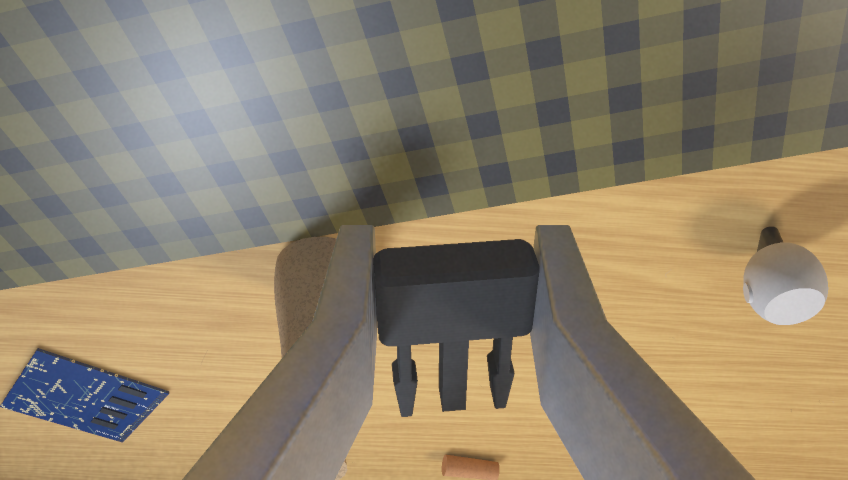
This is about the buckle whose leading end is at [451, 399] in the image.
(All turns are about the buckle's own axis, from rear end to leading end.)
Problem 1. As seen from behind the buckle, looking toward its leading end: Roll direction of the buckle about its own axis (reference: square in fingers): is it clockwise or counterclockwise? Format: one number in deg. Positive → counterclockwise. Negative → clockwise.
6
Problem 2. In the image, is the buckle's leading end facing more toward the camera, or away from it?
away
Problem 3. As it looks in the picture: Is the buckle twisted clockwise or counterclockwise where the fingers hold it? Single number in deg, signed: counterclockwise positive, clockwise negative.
6
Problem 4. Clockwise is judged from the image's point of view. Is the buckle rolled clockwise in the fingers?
no
